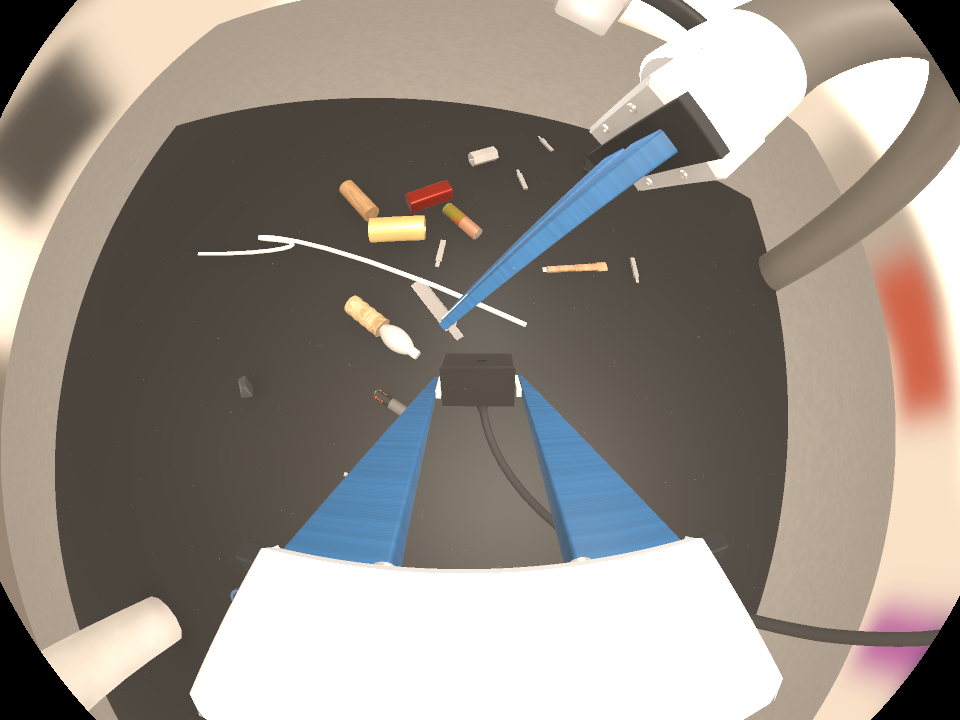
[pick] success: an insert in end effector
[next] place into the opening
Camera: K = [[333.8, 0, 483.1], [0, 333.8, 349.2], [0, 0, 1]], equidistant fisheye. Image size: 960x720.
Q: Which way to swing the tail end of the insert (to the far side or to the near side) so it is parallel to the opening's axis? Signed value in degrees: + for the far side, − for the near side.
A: 3

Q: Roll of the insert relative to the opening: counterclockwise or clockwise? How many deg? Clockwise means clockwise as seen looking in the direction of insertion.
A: Can't tell exactly from this view: somewhere between 19 degrees clockwise and 33 degrees counterclockwise. I'd look again from closer, or from another side.

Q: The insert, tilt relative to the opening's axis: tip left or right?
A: right
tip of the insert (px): [460, 337]
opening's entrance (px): [481, 360]
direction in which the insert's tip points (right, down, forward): [0.57, 0.74, 0.36]
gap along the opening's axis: 11 mm
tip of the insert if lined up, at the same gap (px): [481, 337]
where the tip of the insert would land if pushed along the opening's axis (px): [461, 360]
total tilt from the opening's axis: 34 degrees
